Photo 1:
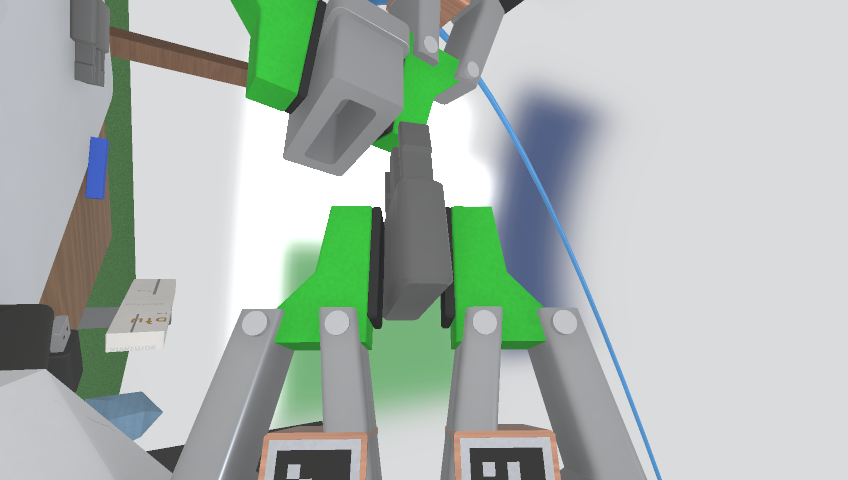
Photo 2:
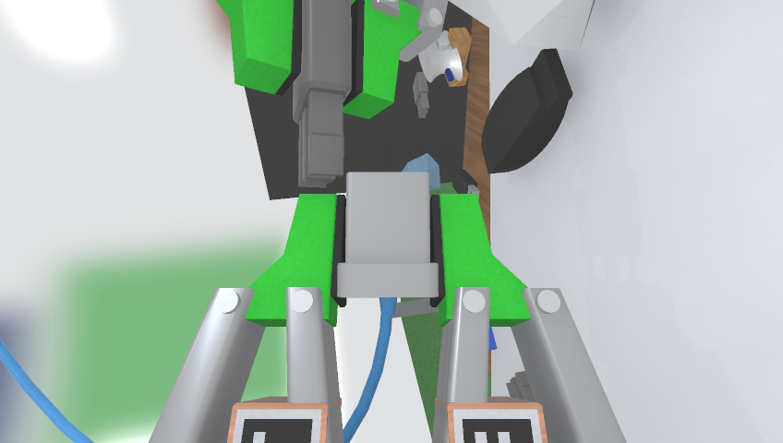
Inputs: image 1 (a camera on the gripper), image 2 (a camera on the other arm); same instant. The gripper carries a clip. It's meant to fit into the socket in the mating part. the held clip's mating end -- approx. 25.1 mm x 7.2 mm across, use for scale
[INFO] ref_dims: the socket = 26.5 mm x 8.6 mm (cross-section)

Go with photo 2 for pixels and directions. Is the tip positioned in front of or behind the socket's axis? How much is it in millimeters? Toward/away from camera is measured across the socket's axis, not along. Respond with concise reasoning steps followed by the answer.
Photo 2: tip at (318, 181), socket at (388, 189)
Photo 1: tip at (404, 152), socket at (337, 135)
Let g be the gap along the axis, d the offset away from photo 2's camera, and s the offset to the right in photo 2
s ≈ -17.3 mm
In photo 2 it looks 1.8 mm out along the axis: 0.98 g - 0.2 d - 0.02 s = 1.8
In photo 1 it looks 1.9 mm out along the axis: 0.8 g + 0.58 d - 0.15 s = 1.9
Solving: g = 1.0 mm, d = -2.5 mm
Final answer: 2.5 mm in front
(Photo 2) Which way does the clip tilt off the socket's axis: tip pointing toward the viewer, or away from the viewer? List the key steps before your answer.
Tip at (318, 181)
30 mm back along its center line: (318, 60)
If it were straight, that would be at (321, 65)
The difference has a component of 4.8 px toward the viewer
At about 2.22 px/mm, that's 4.8 / 2.22 = 2.2 mm
Its back end leans asin(2.2 / 30) = 4° that way, so its tip points away from the viewer
Final answer: away
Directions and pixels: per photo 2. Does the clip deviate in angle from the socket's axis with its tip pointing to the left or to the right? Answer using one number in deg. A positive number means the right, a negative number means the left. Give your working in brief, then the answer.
Tip at (318, 181)
30 mm back along its center line: (318, 60)
If it were straight, that would be at (321, 65)
The difference has a component of 1.9 px to the left
At about 4.06 px/mm, that's 1.9 / 4.06 = 0.5 mm
Its back end leans asin(0.5 / 30) = 1° that way, so its tip points to the right
Final answer: 1
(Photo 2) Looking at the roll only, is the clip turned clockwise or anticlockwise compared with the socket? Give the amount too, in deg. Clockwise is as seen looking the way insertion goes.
20° anticlockwise
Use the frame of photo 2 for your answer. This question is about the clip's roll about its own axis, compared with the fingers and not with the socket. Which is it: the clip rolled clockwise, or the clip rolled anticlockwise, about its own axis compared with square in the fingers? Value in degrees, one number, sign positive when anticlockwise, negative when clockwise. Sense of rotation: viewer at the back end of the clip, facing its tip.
-13
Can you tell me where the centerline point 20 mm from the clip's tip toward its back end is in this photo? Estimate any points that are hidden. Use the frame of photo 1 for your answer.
(408, 219)
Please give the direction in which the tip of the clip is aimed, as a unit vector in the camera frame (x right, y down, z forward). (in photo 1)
[-0.07, -0.90, 0.44]
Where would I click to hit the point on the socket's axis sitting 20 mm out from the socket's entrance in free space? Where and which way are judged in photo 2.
(388, 113)
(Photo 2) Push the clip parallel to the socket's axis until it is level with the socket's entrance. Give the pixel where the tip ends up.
(318, 185)
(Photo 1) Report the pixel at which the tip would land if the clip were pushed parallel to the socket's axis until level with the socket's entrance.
(404, 149)
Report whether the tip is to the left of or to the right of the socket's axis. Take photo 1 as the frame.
right
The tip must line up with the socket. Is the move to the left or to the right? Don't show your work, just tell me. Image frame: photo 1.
left
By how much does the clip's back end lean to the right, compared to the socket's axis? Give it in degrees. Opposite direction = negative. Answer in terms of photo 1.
2
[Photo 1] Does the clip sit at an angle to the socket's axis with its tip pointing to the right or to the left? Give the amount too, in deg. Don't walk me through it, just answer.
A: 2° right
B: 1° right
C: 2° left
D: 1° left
C
